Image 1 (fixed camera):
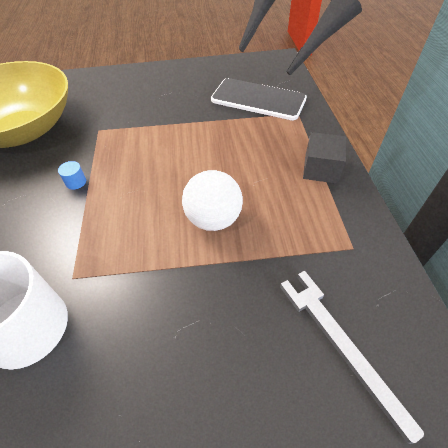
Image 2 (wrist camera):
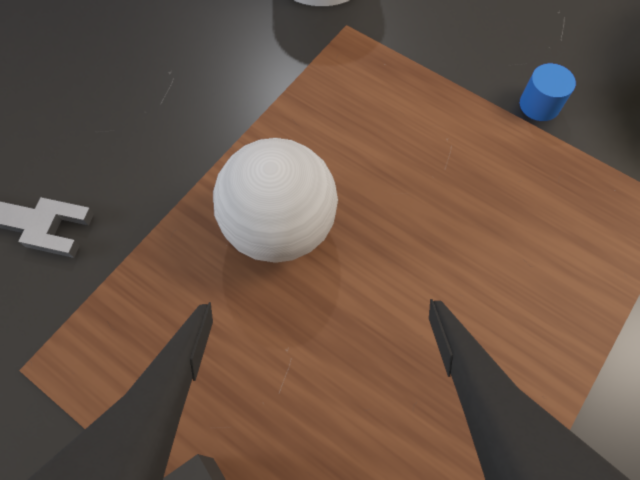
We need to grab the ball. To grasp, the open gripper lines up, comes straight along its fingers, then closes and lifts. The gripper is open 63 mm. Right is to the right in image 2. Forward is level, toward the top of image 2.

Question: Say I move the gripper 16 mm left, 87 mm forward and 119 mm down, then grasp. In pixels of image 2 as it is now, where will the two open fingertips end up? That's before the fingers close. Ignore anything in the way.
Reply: [235, 223] and [348, 221]

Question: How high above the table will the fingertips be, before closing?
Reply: 32 mm

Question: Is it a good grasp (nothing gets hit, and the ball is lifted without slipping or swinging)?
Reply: No
